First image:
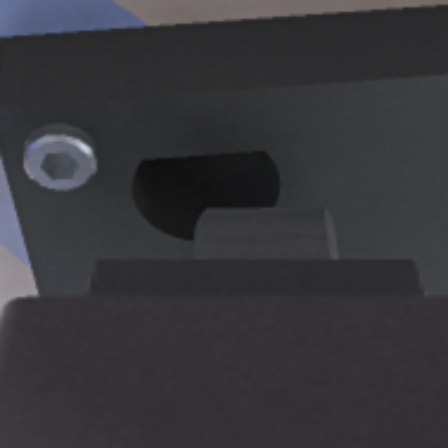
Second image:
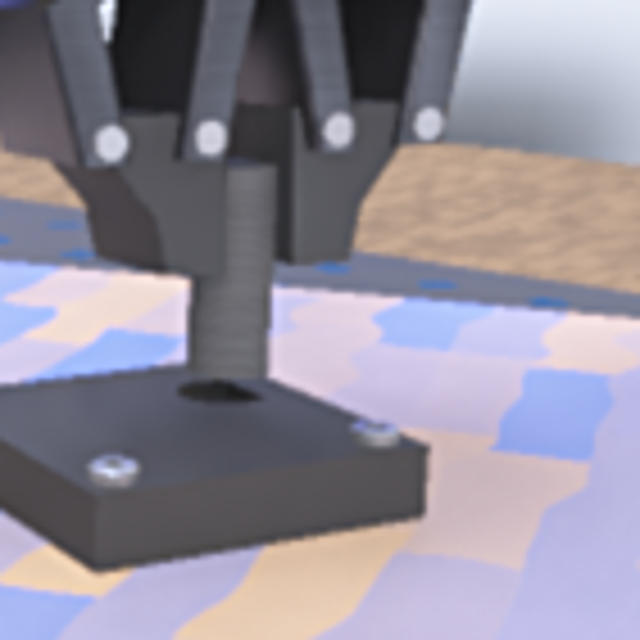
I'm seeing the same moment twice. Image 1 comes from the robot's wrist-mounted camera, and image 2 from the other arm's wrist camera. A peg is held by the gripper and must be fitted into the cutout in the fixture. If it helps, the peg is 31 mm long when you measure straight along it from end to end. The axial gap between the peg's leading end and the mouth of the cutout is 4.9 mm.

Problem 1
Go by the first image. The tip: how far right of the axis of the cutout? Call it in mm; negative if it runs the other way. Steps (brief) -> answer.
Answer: Tip at (264, 237), cutout at (206, 189)
Gap along the axis ≈ 4.9 mm
Pushed straight in, it lands at (260, 201)
Its miss has a component of 53.0 px right
Scale that way ≈ 10.43 px/mm
Offset = 53.0 / 10.43 = 5.1 mm
=> 5.1

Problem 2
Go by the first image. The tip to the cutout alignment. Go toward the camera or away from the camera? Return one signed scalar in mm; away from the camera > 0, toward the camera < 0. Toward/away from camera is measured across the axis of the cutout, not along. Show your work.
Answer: The first image: tip at (264, 237), cutout at (206, 189)
The second image: tip at (229, 369), cutout at (222, 391)
Let g be the gap along the axis, d the offset away from the first image's camera, and s the offset to the right in the first image
s ≈ 5.1 mm
In the first image it looks 4.8 mm out along the axis: 0.67 g + 0.74 d - 0.03 s = 4.8
In the second image it looks 3.3 mm out along the axis: 0.96 g - 0.14 d - 0.22 s = 3.3
Solving: g = 4.9 mm, d = 2.2 mm
=> -2.2
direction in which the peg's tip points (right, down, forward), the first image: [-0.03, -0.72, 0.70]
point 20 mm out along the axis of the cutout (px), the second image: (227, 263)
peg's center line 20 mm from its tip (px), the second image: (234, 236)
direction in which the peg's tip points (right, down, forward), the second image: [-0.01, 0.96, 0.29]
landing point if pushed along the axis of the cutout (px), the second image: (228, 401)
